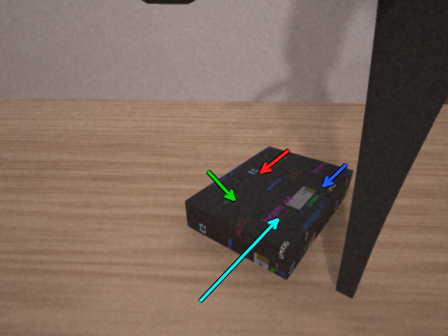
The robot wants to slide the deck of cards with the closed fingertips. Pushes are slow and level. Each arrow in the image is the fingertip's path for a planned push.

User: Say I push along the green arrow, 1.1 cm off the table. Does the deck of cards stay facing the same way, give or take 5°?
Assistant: No.
